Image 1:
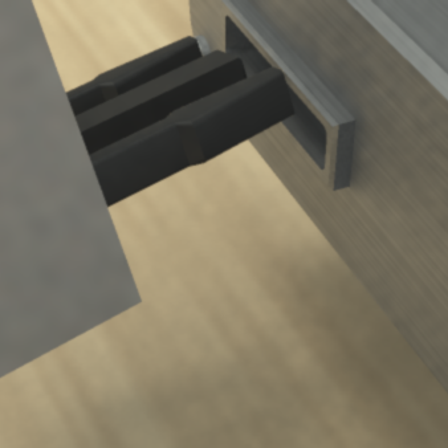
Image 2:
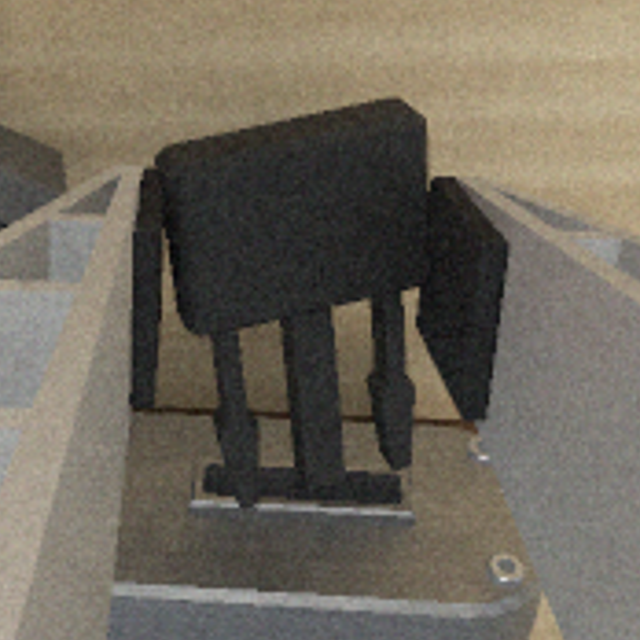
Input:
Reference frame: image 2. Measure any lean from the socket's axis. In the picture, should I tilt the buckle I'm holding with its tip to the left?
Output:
Yes

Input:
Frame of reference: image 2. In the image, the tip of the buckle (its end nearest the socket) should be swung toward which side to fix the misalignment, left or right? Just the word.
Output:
left

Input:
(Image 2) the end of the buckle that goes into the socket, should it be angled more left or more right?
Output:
left

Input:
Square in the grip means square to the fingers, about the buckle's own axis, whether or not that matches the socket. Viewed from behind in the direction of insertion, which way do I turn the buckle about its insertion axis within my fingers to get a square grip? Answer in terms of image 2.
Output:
Clockwise

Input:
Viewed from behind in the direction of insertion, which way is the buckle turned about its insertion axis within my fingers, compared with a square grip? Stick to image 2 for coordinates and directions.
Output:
Anticlockwise

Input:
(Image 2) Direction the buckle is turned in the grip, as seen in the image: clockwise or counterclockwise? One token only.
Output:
counterclockwise

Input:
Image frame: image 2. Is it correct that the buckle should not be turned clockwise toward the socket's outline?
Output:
No

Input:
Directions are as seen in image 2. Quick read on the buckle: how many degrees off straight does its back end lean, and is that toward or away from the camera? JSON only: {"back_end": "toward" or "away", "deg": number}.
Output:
{"back_end": "away", "deg": 8}

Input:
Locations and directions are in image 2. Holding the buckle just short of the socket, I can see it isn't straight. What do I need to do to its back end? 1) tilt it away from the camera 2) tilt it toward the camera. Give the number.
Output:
2

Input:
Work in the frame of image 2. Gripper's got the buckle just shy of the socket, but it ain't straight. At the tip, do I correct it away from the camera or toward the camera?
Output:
Away

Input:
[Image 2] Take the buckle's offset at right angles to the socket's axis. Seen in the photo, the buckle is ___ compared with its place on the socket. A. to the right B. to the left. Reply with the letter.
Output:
A

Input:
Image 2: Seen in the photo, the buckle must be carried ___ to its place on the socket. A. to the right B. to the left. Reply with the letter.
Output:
B

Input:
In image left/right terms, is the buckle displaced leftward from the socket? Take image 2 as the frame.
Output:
No

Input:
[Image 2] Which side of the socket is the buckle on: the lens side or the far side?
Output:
the lens side
